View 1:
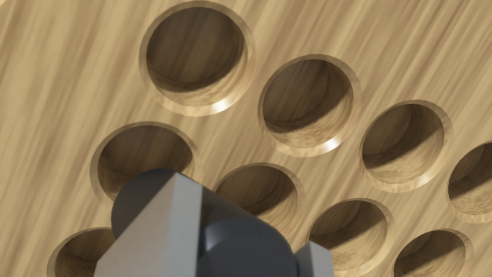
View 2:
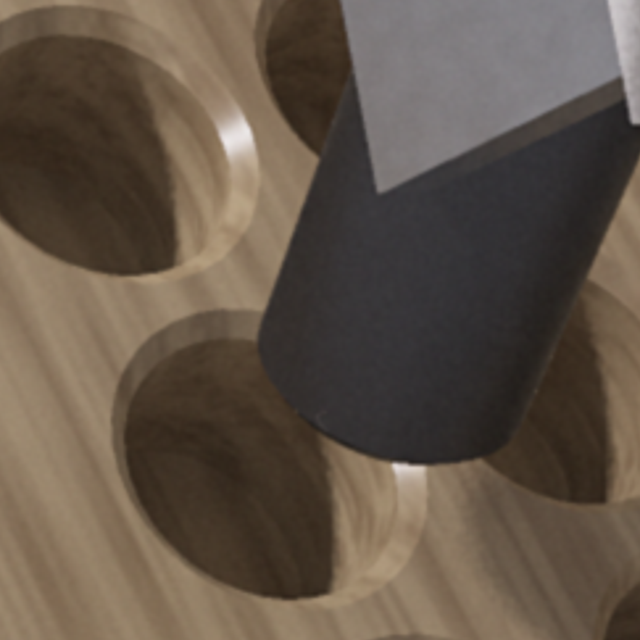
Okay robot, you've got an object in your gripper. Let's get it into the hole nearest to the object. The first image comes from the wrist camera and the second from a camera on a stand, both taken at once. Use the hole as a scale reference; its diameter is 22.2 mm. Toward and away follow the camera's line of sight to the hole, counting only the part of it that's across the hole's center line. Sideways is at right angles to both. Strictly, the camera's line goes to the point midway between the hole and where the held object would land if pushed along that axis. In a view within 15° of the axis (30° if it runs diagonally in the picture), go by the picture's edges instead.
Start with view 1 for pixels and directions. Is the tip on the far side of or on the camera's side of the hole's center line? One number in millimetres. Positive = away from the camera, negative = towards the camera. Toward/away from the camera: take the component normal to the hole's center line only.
+3.2
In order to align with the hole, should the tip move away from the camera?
no
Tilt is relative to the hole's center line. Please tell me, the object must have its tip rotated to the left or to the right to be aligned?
To the right.
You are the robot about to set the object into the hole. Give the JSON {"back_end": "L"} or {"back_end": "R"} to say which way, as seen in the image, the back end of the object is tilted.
{"back_end": "R"}
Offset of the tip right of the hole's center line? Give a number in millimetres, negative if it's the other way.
+1.0
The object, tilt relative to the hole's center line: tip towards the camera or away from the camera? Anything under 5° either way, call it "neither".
away
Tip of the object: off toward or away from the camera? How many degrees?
Away, 15°
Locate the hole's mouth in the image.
(147, 173)
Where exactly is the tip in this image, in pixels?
(156, 213)
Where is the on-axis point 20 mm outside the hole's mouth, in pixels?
(152, 219)
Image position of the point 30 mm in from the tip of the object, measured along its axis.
(203, 257)
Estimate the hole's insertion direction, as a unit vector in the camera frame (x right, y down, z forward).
[-0.21, -0.40, 0.89]
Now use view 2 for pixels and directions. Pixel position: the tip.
(383, 391)
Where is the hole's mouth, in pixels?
(271, 456)
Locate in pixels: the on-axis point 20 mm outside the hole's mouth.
(387, 317)
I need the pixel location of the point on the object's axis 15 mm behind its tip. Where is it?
(450, 223)
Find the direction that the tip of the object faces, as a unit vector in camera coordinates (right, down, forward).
[-0.22, 0.72, 0.66]
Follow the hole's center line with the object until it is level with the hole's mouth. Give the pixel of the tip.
(310, 475)
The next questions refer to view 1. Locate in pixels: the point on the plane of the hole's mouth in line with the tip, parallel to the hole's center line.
(153, 184)
